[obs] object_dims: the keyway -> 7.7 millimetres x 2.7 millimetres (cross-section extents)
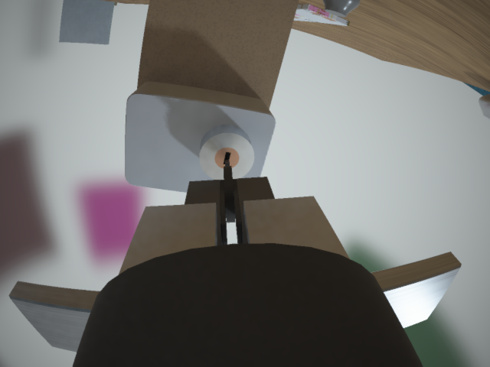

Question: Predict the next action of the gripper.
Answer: Swing the held key's rear end 6° to the far side, pivoting on its tip. Turn it 14° clockwise, as seen from its rear end. Then guide it straight in.
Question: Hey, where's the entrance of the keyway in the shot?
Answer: x=227, y=158
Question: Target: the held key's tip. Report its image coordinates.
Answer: x=227, y=161
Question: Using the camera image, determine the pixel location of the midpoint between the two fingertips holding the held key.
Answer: x=228, y=189
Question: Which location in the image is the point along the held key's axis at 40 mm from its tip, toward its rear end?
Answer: x=229, y=201
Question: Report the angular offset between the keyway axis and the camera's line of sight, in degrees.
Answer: 28°
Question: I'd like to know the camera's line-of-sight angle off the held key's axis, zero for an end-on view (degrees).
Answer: 23°
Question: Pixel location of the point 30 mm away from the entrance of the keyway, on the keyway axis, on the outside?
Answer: x=230, y=190
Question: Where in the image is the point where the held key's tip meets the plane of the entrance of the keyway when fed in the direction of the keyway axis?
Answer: x=226, y=158
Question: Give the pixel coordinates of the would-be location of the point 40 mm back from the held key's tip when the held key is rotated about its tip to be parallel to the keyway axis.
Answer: x=232, y=209
